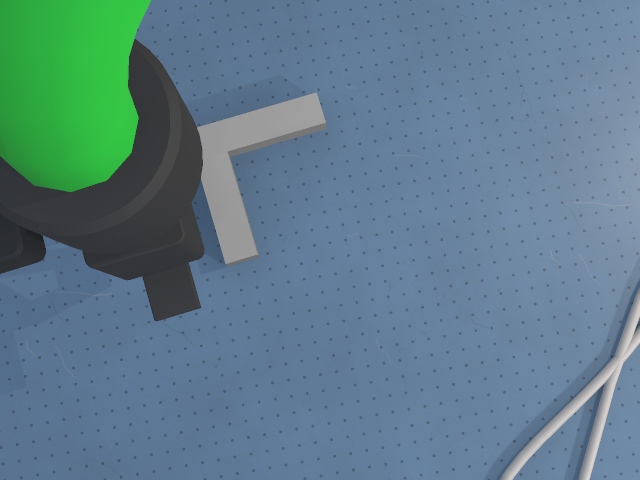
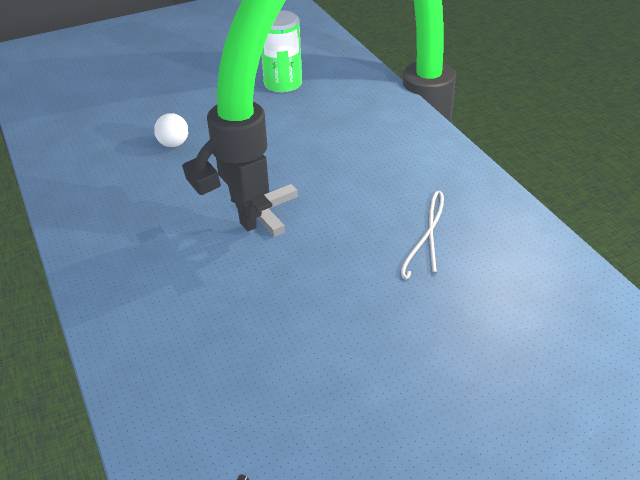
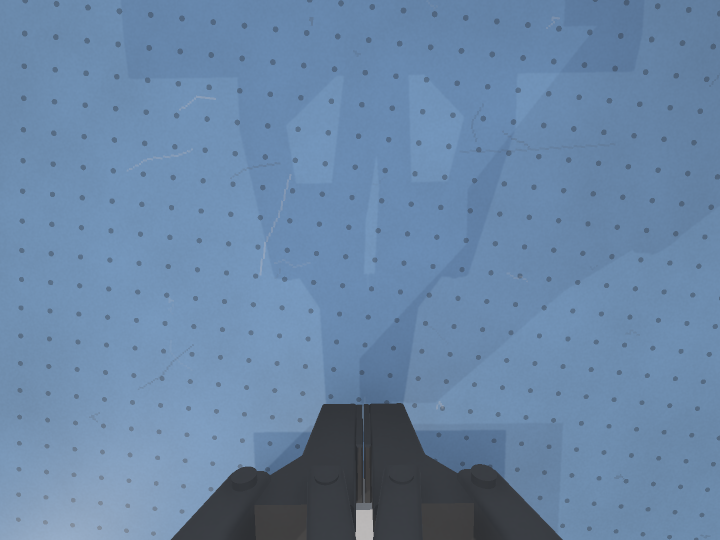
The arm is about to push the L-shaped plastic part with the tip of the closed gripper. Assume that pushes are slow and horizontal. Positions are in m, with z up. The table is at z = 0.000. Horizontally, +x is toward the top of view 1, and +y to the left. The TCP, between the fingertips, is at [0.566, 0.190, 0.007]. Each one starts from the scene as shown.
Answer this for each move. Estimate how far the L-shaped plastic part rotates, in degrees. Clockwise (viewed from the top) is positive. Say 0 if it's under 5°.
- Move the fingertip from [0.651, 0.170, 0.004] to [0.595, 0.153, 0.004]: 0
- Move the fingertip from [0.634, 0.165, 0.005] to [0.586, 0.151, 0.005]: 0
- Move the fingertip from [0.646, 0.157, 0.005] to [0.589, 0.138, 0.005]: 18
